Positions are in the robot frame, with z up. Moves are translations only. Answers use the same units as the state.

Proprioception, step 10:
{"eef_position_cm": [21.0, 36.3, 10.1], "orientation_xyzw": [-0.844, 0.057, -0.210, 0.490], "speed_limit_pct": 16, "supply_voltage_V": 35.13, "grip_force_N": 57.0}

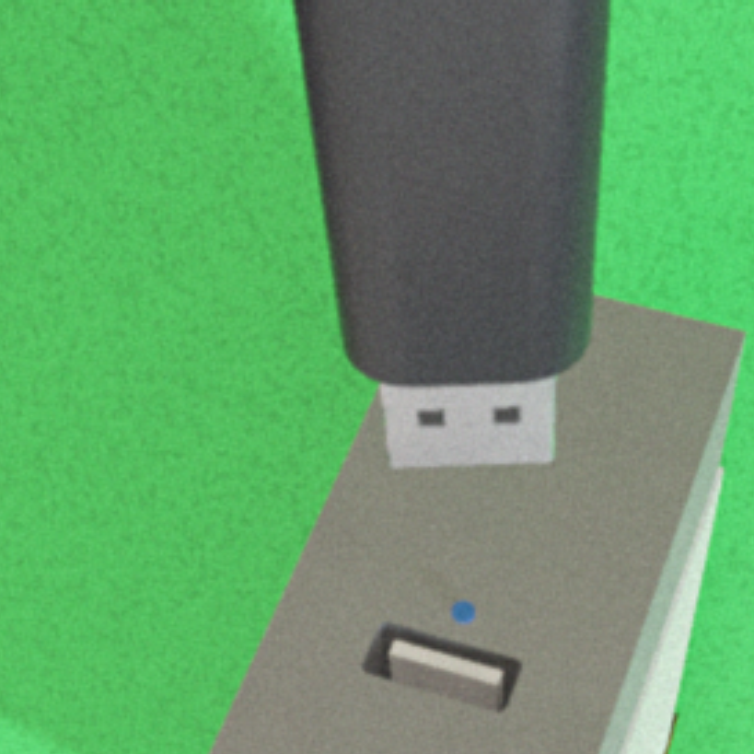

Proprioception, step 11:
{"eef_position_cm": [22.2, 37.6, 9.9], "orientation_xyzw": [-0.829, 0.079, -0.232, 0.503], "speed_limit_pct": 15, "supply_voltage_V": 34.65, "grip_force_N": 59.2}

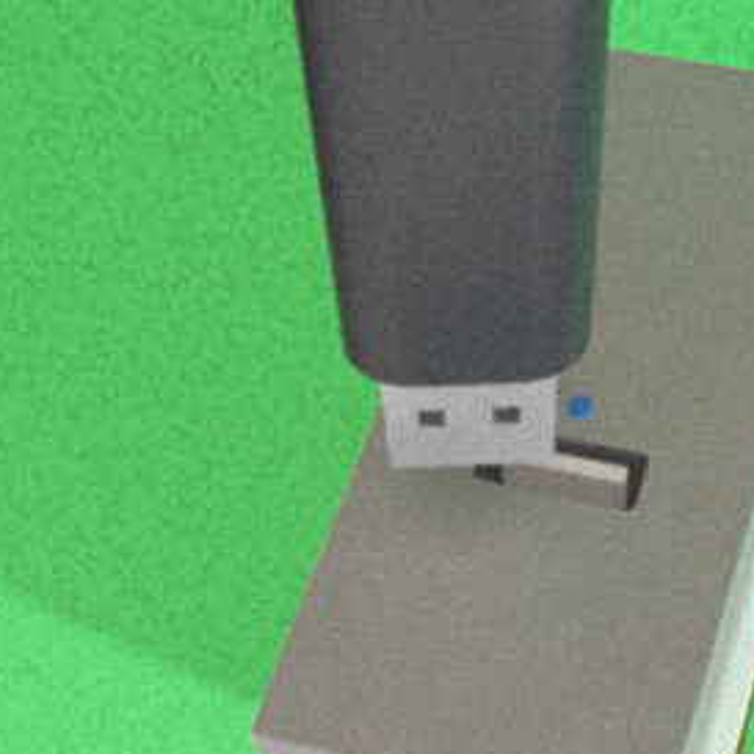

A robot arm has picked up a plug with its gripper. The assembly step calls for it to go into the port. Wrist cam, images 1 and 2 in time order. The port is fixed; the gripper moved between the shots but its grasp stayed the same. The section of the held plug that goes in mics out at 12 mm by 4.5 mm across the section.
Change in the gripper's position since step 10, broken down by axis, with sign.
[1.2, 1.3, -0.2]
